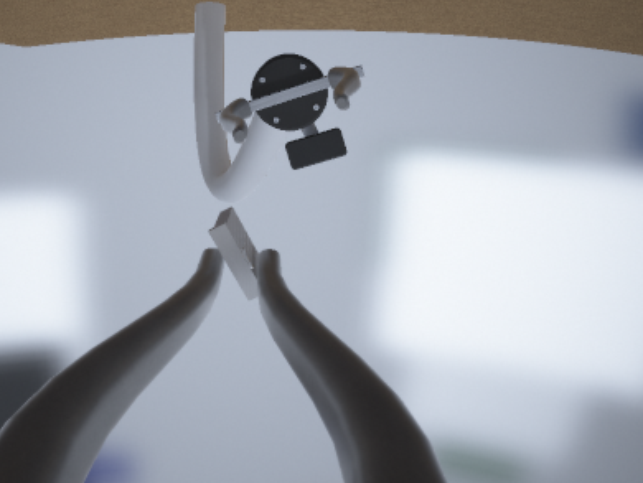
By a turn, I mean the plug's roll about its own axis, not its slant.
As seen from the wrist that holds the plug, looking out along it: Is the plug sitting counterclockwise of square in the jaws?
yes
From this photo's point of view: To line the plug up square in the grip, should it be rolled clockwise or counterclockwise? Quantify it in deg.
clockwise, 29 degrees
